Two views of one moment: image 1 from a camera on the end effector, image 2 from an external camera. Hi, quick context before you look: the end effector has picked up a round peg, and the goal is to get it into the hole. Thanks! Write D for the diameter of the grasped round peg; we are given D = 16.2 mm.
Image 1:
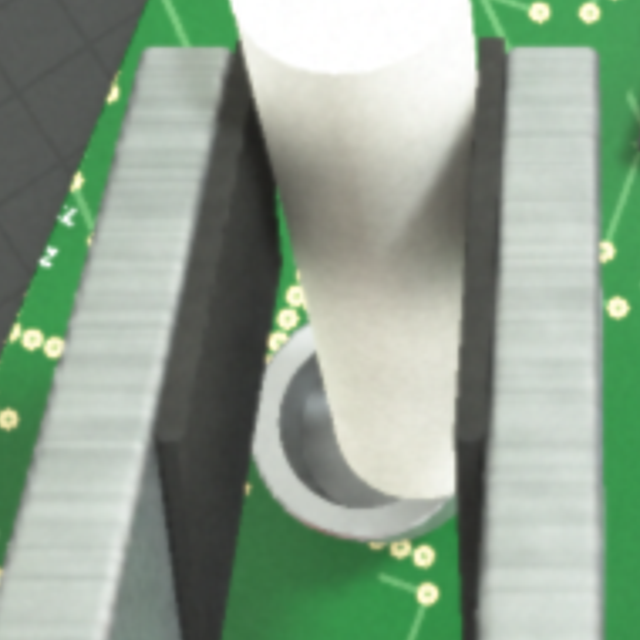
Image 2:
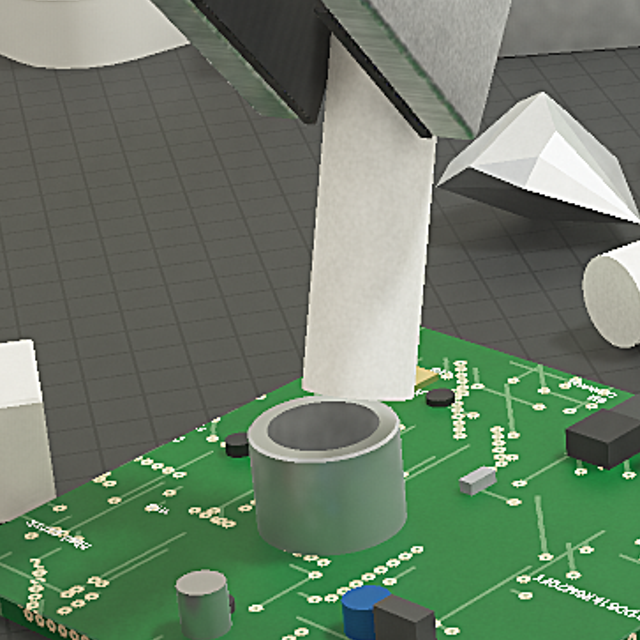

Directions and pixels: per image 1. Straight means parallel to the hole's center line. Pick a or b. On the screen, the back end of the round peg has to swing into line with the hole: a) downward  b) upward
a
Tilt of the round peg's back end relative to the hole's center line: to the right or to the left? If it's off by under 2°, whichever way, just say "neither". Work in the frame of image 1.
neither
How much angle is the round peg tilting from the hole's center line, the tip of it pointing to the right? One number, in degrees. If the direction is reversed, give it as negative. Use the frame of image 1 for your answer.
-1
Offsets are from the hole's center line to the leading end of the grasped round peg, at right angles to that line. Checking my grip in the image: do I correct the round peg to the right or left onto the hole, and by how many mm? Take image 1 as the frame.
Left, 6.2 mm
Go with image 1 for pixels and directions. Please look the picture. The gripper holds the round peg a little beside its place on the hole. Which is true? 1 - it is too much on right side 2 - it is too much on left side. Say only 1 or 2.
1
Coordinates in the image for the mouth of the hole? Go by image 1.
(364, 420)
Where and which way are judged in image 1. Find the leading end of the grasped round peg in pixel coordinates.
(422, 417)
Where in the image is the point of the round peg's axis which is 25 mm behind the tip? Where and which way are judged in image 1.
(401, 292)
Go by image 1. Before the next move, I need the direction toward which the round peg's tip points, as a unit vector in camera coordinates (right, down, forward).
[0.02, 0.57, 0.82]
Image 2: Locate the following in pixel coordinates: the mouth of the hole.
(323, 425)
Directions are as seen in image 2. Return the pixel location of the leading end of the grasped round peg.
(357, 392)
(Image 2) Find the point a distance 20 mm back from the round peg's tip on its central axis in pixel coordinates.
(369, 254)
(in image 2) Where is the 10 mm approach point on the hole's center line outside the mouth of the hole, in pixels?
(317, 363)
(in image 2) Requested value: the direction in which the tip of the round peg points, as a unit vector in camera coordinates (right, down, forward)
[-0.09, 0.99, 0.12]
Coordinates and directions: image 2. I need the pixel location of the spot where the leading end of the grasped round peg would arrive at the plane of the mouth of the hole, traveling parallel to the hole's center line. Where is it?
(361, 431)
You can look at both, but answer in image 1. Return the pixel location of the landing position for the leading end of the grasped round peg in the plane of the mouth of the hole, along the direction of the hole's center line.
(429, 422)
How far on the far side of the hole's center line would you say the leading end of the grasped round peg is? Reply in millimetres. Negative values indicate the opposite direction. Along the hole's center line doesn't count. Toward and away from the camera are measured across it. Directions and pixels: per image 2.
-3.0
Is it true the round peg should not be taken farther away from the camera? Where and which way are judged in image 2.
No
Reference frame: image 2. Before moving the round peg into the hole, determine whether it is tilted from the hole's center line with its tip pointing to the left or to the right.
left
